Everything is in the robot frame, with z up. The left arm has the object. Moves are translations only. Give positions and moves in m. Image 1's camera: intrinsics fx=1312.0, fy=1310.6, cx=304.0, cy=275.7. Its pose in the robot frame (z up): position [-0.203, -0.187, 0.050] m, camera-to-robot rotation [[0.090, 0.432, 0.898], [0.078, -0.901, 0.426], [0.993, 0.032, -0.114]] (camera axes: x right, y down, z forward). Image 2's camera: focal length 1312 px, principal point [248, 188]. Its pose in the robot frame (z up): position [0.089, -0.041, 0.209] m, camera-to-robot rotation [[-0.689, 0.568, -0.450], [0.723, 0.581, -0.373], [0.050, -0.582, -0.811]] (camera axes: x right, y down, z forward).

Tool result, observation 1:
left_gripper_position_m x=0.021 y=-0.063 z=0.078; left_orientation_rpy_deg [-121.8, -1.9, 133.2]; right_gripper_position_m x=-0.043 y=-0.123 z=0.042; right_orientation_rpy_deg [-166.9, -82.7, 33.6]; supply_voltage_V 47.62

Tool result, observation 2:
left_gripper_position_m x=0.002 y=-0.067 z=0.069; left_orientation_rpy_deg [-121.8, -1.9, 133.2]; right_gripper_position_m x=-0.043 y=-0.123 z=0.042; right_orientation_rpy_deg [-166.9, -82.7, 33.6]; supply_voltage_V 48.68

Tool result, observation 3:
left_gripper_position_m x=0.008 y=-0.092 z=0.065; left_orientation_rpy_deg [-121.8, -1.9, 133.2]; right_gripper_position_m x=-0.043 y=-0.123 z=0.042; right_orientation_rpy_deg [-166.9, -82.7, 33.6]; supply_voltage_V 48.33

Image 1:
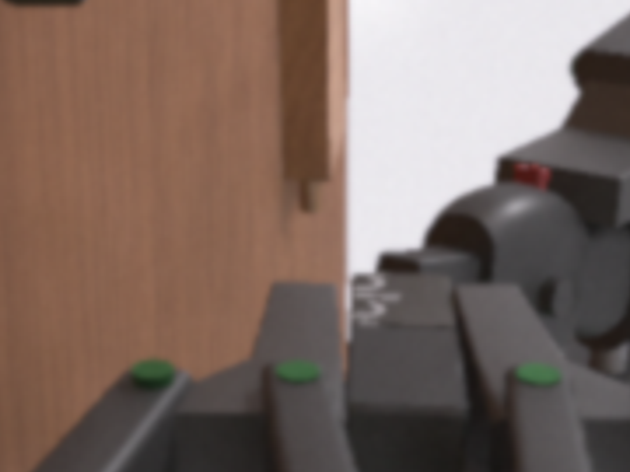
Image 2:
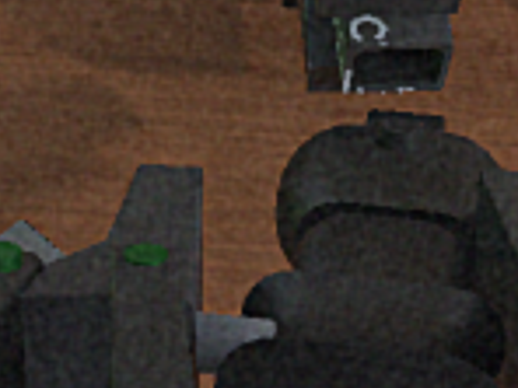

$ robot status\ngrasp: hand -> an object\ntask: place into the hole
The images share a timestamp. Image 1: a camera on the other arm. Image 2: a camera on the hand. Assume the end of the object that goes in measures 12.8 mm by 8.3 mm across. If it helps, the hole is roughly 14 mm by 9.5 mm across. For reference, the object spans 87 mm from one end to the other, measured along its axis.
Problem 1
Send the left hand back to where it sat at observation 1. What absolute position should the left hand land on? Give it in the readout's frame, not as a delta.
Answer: x=0.021 y=-0.063 z=0.078
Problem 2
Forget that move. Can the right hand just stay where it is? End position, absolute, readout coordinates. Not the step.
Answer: x=-0.043 y=-0.123 z=0.042
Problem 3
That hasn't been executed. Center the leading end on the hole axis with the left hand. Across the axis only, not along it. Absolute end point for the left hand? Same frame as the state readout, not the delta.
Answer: x=0.008 y=-0.092 z=0.065
